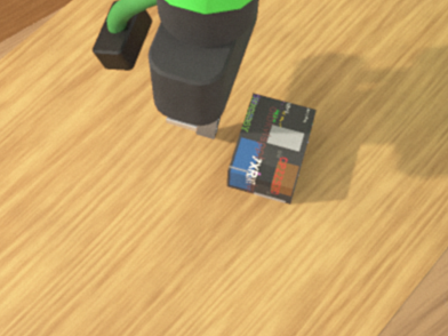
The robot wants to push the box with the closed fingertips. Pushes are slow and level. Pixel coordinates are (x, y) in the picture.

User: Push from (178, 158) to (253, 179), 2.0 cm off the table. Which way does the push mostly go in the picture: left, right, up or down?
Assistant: right

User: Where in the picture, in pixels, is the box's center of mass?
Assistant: (271, 148)

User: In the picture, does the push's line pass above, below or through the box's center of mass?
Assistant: Below it

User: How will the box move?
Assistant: It slides, and turns counterclockwise by about 30° (seen from above).
